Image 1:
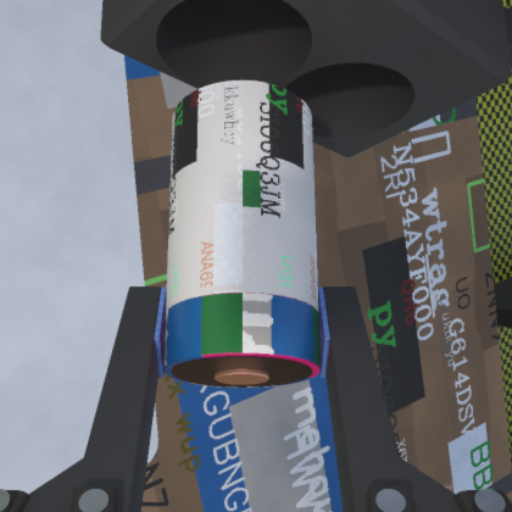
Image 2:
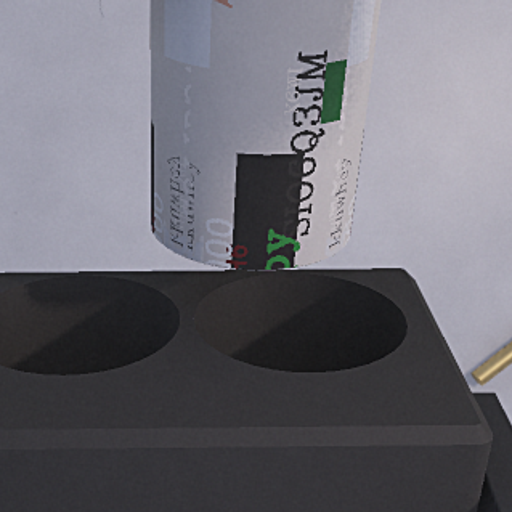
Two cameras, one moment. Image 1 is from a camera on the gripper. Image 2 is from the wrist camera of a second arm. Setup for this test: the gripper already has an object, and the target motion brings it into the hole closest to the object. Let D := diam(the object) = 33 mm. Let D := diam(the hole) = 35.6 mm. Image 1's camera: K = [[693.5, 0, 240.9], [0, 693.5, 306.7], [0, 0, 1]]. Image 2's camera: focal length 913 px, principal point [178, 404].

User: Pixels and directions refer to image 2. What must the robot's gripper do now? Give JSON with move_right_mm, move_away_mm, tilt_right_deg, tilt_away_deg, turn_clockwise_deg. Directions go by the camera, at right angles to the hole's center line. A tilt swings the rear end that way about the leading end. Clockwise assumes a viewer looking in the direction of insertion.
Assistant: {"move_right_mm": 8.9, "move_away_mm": -5.8, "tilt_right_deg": -2, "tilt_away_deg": 1, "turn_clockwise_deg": 0}
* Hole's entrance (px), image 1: [234, 44]
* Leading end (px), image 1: [242, 121]
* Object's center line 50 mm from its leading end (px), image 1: [242, 323]
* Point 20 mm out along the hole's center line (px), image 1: [233, 122]
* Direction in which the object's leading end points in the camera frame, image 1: [0.00, -0.95, 0.31]
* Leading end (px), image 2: [250, 227]
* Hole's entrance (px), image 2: [299, 318]
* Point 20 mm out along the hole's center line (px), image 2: [307, 204]
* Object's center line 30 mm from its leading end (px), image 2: [262, 38]
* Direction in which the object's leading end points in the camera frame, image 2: [-0.01, 0.82, 0.57]
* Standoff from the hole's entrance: 13.5 mm
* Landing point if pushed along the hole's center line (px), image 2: [247, 300]
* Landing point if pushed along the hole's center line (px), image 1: [242, 72]

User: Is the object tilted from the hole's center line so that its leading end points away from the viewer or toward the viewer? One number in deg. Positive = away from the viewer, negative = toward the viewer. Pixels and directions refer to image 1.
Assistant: 2

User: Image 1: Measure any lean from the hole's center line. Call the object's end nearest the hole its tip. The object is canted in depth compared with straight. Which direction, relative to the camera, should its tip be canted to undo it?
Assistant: Toward the camera
